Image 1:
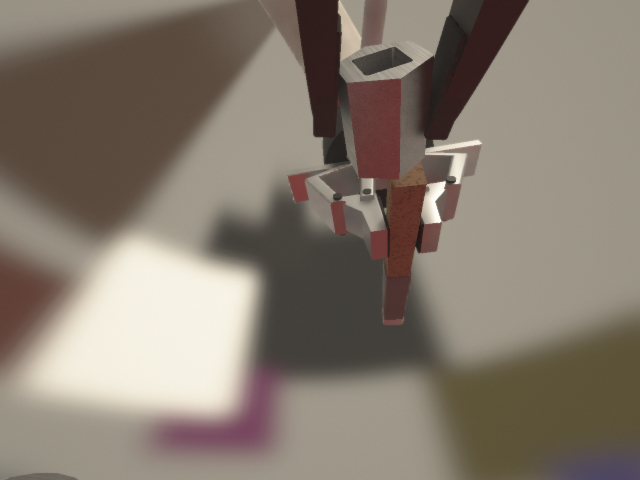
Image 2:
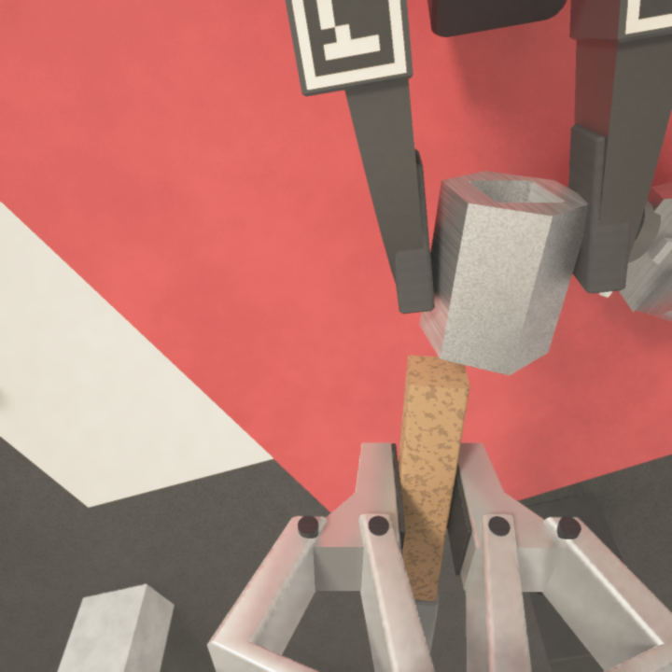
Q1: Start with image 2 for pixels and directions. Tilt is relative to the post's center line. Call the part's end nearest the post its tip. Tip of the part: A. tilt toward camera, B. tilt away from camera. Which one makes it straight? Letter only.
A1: A
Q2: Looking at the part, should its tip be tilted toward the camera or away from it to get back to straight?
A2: toward
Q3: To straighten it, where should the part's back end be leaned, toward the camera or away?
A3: It should be leaned away from the camera.
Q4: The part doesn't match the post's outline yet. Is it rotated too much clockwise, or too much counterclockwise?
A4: It's rotated too much counterclockwise.
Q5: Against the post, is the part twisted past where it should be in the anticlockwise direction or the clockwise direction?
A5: anticlockwise
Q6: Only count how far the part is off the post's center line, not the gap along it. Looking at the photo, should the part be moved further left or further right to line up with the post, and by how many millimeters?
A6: Further left, 8.2 mm
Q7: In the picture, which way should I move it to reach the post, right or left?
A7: left
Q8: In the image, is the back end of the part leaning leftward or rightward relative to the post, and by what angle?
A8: Rightward, 3°
